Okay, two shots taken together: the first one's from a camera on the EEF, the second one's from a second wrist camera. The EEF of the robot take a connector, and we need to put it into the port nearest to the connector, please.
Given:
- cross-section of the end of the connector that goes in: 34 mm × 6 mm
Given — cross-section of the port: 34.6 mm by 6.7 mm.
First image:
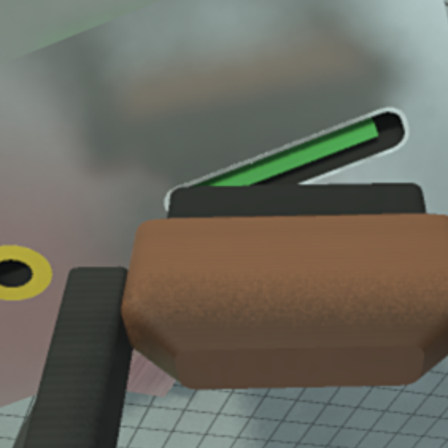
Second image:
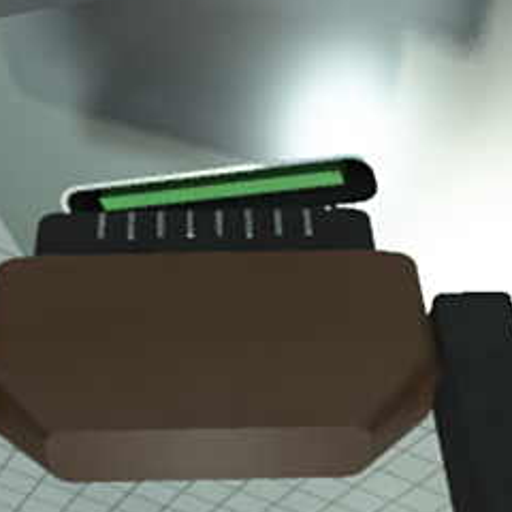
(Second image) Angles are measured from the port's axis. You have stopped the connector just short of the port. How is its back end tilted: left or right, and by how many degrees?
Right, 9°

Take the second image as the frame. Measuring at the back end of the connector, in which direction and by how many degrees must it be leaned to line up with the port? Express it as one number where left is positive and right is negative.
+9°

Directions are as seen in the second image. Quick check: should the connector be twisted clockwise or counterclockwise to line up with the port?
counterclockwise

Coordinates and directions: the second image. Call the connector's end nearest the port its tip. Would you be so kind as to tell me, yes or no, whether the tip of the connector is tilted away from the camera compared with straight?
Yes

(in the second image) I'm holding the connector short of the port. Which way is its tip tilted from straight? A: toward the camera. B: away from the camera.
B

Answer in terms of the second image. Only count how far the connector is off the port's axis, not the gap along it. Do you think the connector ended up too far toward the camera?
Yes
